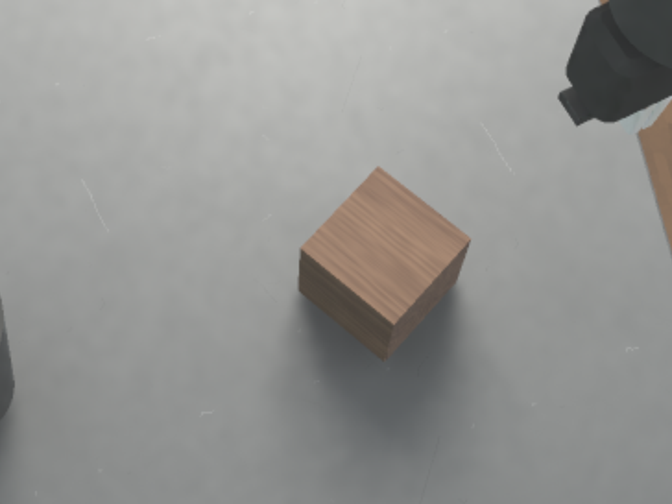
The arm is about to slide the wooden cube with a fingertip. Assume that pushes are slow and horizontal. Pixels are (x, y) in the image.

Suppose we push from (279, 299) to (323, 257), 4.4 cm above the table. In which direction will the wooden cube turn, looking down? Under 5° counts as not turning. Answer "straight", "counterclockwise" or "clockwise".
clockwise
